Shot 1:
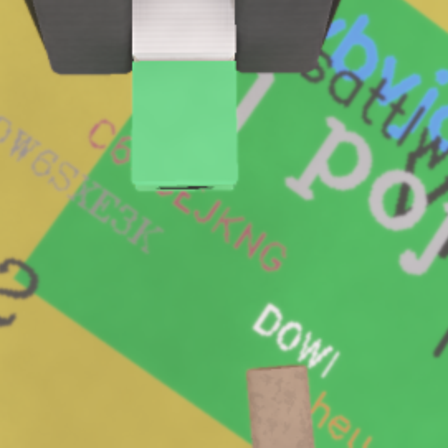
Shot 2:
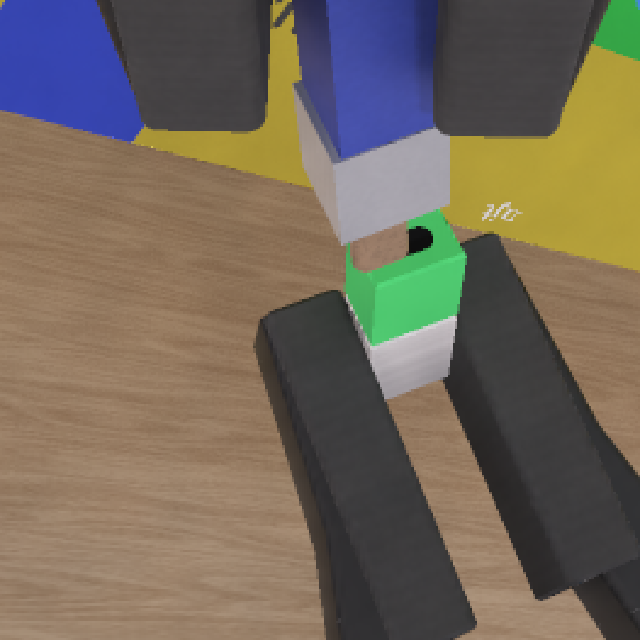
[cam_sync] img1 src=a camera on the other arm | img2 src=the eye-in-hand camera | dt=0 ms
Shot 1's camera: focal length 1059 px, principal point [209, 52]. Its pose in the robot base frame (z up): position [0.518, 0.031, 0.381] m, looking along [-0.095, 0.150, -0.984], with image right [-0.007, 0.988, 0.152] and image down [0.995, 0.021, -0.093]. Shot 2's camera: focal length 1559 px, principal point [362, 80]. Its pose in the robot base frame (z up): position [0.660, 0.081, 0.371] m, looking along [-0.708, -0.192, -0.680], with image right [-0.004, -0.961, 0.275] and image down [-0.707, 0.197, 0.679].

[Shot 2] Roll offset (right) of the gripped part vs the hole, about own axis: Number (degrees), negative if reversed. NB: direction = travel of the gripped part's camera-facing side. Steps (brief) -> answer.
Across its tip, its midline runs from [352, 265] to [407, 245]
Matched to the hole, that would run from [353, 266] to [407, 244]
So it's rolled about 1° left
Final answer: -1

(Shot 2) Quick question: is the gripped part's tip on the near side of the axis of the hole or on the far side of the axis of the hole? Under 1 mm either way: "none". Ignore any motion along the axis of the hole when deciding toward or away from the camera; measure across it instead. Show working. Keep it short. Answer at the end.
Shot 2: tip at [380, 255], hole at [406, 243]
Shot 1: tip at [276, 367], hole at [185, 187]
Let g be the gap along the axis, d the offset away from shot 2's camera, and s the offset to the right in shot 2
s ≈ -2.7 mm
In shot 2 it looks -1.5 mm out along the axis: 0.54 g + 0.84 d + 0.01 s = -1.5
In shot 1 it looks 17.3 mm out along the axis: 1.0 g + 0.08 d - 0.04 s = 17.3
Solving: g = 18.3 mm, d = -13.5 mm
Final answer: near side

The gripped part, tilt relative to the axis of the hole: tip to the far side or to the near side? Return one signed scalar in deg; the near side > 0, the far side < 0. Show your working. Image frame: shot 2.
If it were straight, the gripped part would be seen about 32° from end-on
It's seen about 31° from end-on
Its back end leans 32 - 31 = 1° to the near side, so its tip points to the far side
Final answer: -1

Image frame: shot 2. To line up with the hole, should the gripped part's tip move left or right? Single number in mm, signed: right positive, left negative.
2.7

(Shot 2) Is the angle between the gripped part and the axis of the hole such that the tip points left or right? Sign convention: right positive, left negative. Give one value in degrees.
4

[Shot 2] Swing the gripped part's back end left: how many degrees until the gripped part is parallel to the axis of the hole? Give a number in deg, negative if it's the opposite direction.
-4

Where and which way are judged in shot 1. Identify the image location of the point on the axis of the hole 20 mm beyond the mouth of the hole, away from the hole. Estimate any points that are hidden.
[186, 377]

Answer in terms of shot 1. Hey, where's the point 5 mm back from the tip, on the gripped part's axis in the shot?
[281, 421]

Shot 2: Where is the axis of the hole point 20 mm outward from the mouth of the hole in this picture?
[416, 138]

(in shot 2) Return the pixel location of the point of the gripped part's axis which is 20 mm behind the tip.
[372, 137]

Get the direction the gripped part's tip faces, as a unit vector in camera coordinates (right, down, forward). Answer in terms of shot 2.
[0.04, 0.61, 0.79]

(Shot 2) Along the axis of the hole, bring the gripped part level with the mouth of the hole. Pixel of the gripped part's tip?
[373, 345]

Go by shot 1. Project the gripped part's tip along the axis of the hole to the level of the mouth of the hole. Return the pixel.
[271, 177]

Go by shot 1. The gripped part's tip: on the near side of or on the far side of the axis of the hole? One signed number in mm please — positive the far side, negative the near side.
-10.1

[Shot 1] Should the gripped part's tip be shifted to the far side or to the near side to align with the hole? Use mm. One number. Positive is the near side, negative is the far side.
-10.1

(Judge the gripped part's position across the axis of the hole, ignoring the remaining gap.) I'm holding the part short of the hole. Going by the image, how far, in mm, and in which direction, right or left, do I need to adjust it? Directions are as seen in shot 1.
9.1 mm, left

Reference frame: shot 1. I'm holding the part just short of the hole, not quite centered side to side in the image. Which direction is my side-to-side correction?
Leftward.
